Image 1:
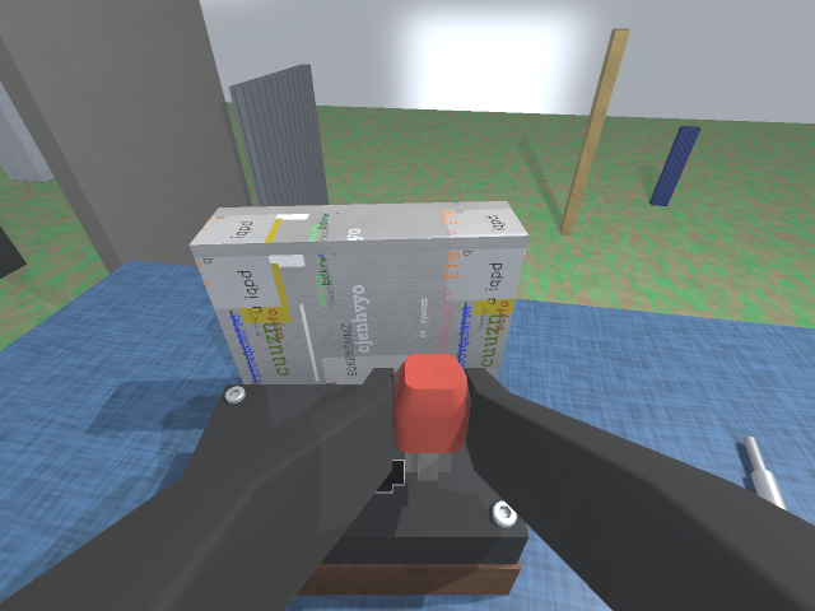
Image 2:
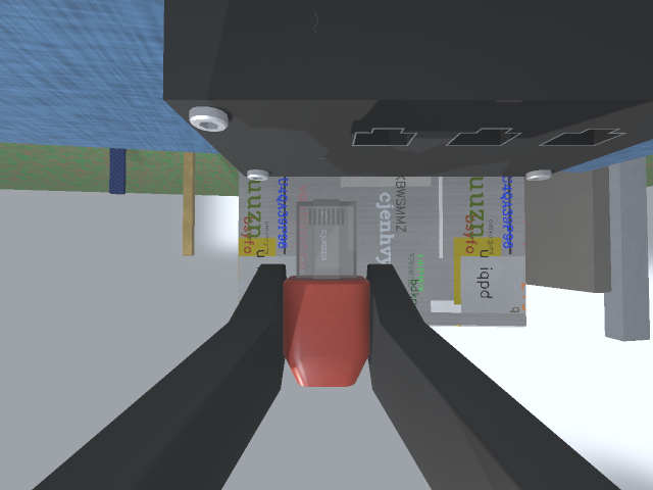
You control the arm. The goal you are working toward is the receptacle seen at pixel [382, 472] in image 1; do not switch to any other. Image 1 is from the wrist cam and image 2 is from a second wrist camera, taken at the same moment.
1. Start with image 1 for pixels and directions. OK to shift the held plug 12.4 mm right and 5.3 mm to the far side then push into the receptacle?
Not yet. That move goes the wrong way. Move the held plug 12.4 mm left and 5.3 mm to the far side. Then guide it straight in.
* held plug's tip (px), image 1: (426, 460)
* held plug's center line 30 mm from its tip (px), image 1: (431, 385)
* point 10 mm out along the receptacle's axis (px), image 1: (381, 453)
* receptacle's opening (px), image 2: (382, 139)
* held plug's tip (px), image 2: (326, 203)
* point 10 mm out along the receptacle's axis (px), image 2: (383, 184)
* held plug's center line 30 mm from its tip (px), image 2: (326, 352)
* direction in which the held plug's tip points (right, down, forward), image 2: [0.00, -1.00, 0.02]
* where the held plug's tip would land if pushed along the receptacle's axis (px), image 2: (326, 130)
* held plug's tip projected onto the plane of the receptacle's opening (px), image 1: (425, 489)
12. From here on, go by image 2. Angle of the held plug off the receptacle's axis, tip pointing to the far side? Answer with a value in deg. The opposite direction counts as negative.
0
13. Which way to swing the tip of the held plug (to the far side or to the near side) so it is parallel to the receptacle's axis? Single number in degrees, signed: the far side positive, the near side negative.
0
